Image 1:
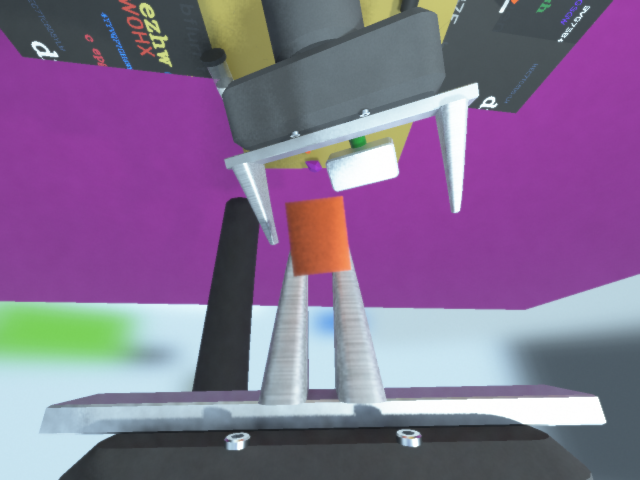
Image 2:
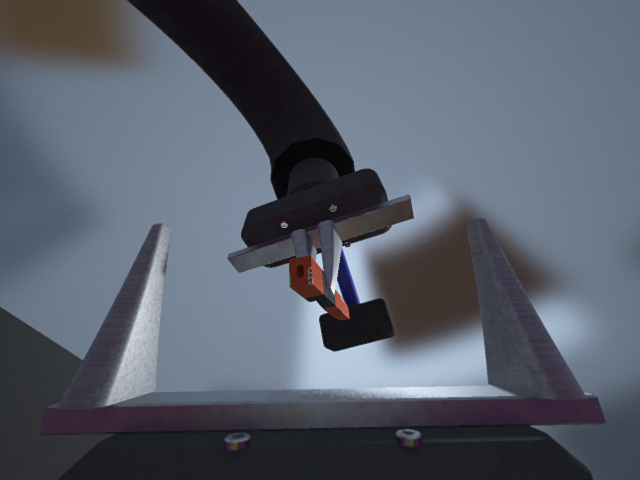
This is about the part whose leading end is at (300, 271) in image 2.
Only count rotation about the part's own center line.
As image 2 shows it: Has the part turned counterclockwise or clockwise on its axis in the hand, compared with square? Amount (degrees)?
6° clockwise

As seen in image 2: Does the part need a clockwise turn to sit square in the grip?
No

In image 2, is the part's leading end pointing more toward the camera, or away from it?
Toward
